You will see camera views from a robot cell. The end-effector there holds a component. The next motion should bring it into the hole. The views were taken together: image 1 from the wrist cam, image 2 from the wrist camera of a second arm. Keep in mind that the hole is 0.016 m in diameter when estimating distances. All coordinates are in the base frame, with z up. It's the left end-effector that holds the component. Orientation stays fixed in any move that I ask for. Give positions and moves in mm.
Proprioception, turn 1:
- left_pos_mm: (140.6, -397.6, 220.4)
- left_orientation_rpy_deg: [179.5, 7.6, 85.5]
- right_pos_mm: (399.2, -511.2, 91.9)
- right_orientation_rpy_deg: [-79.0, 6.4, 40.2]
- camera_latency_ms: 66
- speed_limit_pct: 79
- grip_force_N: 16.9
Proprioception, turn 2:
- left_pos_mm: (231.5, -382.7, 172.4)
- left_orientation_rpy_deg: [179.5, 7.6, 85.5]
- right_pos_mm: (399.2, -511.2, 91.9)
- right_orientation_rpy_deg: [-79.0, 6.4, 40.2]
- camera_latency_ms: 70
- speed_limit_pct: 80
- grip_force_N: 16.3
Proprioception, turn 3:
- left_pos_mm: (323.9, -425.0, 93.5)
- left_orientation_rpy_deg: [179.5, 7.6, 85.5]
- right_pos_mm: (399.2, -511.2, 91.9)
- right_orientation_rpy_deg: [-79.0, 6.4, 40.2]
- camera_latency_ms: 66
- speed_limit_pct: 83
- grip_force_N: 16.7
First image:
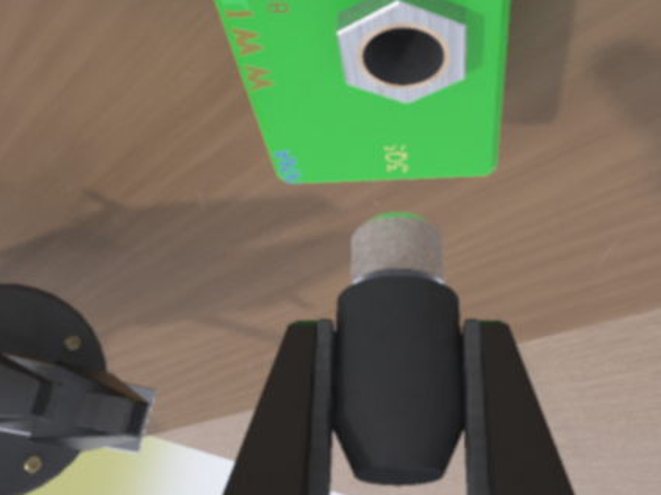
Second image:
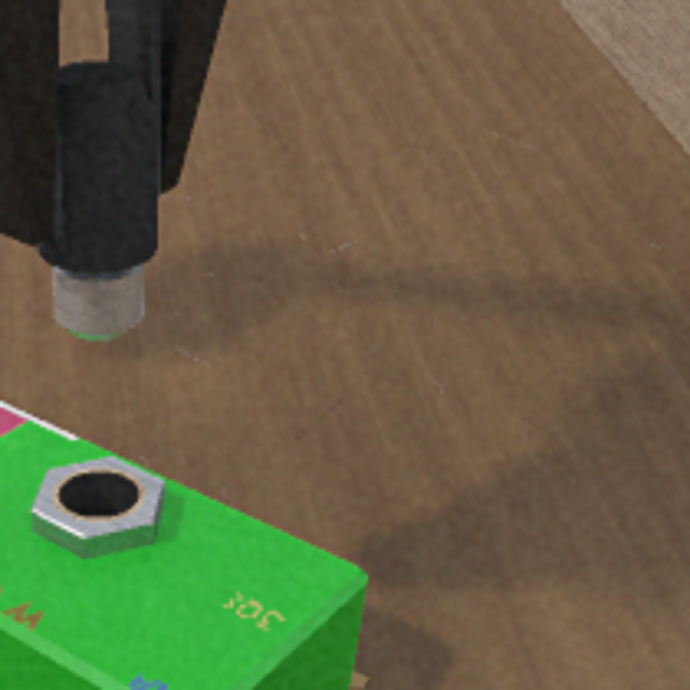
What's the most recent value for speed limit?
83%
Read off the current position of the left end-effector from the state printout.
(323.9, -425.0, 93.5)
